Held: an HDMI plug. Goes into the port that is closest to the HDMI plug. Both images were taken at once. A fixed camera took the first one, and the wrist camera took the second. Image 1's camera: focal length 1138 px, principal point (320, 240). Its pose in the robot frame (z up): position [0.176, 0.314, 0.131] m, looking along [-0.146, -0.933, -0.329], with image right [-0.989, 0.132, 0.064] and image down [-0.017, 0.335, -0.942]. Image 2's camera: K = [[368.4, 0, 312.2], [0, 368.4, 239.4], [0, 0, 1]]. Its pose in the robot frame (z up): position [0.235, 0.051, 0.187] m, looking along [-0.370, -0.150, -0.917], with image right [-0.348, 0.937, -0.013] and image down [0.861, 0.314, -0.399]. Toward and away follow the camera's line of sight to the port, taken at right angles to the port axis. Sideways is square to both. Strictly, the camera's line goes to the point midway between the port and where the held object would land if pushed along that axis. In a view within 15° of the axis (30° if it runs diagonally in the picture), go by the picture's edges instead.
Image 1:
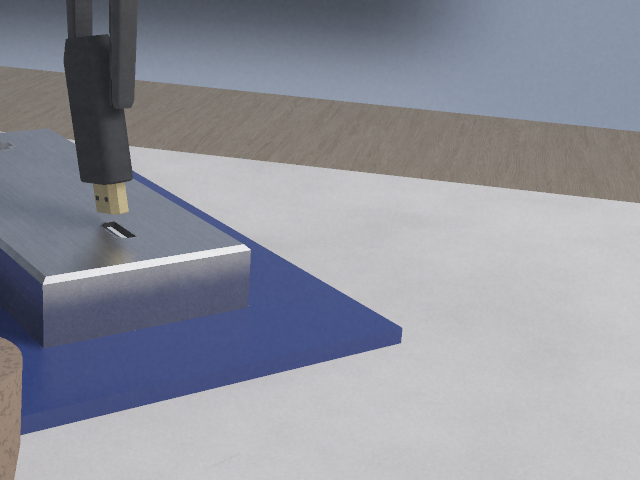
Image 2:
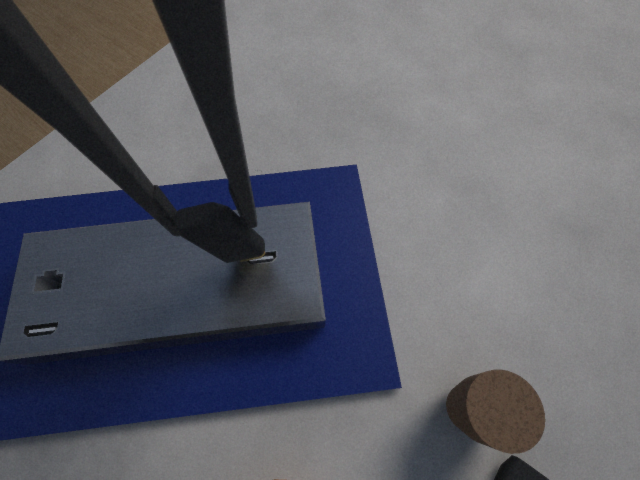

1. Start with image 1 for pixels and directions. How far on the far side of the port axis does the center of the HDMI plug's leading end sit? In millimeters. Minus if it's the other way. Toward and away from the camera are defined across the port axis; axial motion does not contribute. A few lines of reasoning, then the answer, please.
Image 1: lower end at (111, 212), port at (117, 230)
Image 2: lower end at (251, 255), port at (261, 257)
Let g be the gap along the axis, d the offset away from image 1's camera, and s the offset to the right in image 1
s ≈ -1.7 mm
In image 1 it looks 5.1 mm out along the axis: 0.94 g + 0.33 d = 5.1
In image 2 it looks -3.8 mm across the axis (right is positive): -0.75 d + 0.66 s = -3.8
Solving: g = 4.2 mm, d = 3.6 mm
So: 3.6
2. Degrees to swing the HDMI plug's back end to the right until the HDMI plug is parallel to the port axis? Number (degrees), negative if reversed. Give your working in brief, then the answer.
Lower end at (111, 212)
30 mm back along its center line: (96, 107)
If it were straight, that would be at (111, 109)
The difference has a component of 15.3 px to the left
At about 3.66 px/mm, that's 15.3 / 3.66 = 4.2 mm
Its back end leans asin(4.2 / 30) = 8° that way, so its lower end points to the right
So: 8
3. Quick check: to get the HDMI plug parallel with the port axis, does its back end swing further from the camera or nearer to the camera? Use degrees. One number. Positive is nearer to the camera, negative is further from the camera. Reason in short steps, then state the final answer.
If it were straight, the HDMI plug would be seen about 72° from end-on
It's seen about 82° from end-on
Its back end leans 82 - 72 = 10° further from the camera, so its lower end points nearer to the camera
So: 10
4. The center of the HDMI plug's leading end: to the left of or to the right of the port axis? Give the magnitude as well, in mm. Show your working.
Lower end at (111, 212), port at (117, 230)
Gap along the axis ≈ 4.2 mm
Pushed straight in, it lands at (111, 226)
Its miss has a component of 6.1 px to the left
Scale that way ≈ 3.56 px/mm
Offset = 6.1 / 3.56 = 1.7 mm
So: left, 1.7 mm
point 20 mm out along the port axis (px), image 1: (117, 162)
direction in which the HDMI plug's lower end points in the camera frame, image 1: [0.10, 0.98, 0.18]
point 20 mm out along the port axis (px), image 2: (254, 241)
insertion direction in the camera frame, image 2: [0.01, 0.40, 0.92]
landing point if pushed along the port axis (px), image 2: (252, 258)
